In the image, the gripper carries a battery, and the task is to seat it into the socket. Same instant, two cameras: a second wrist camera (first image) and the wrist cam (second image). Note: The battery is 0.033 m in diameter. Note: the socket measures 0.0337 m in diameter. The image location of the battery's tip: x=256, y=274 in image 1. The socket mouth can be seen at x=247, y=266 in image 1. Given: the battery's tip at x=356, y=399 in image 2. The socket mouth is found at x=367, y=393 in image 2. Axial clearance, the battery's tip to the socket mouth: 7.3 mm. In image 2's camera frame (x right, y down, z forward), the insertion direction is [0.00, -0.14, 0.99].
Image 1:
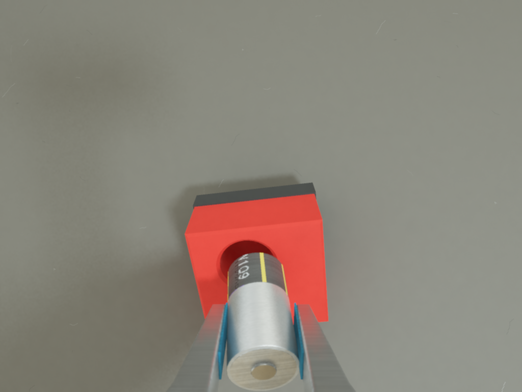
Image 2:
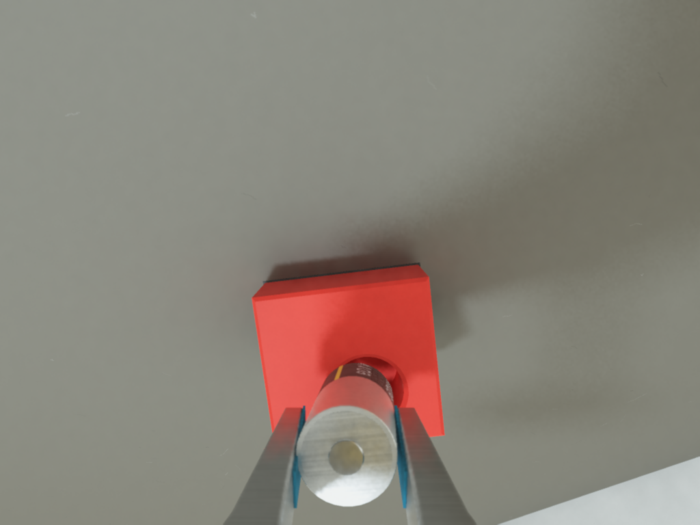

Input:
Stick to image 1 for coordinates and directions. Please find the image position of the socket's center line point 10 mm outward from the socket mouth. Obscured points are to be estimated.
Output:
x=246, y=276
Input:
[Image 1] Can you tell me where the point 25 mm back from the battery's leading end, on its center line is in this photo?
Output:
x=258, y=307
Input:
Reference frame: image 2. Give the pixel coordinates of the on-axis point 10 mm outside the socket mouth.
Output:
x=368, y=402
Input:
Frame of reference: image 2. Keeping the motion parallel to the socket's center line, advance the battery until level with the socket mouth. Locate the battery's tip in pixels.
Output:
x=356, y=392
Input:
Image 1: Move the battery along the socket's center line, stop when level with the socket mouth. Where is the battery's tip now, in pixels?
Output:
x=256, y=266
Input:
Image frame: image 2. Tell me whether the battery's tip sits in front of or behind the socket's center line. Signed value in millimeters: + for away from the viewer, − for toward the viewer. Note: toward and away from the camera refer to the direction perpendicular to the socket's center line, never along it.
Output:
-0.6
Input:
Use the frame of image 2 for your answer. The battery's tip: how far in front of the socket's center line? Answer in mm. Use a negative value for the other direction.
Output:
0.6
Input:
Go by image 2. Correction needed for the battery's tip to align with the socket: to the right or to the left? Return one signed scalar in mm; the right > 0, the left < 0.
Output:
5.3
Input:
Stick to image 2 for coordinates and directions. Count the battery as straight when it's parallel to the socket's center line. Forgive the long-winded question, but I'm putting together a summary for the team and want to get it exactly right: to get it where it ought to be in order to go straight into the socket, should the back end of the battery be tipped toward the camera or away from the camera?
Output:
Away
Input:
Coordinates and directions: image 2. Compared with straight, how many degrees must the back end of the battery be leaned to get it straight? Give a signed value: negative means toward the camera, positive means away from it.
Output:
+7°
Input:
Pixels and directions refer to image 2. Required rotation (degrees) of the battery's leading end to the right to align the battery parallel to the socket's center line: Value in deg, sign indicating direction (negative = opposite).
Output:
-3
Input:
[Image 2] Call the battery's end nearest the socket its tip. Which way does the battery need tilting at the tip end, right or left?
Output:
Left
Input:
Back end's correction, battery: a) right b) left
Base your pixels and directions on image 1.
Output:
b
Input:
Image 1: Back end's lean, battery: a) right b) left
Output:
a
